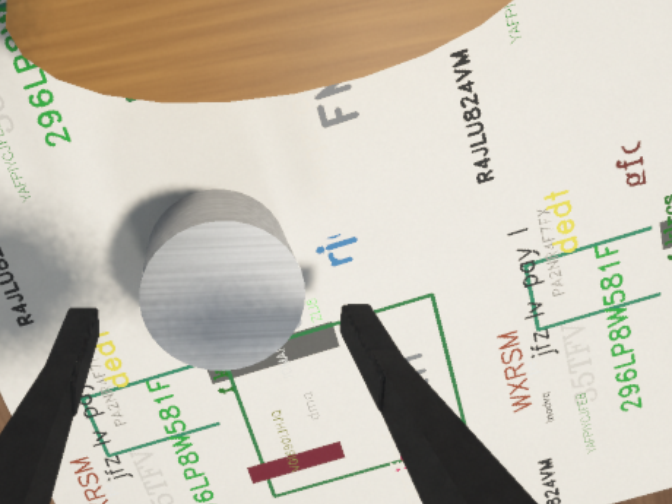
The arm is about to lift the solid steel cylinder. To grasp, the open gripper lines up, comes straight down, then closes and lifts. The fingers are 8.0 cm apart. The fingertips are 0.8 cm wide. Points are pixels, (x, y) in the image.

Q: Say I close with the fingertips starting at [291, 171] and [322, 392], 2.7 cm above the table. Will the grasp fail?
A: Yes
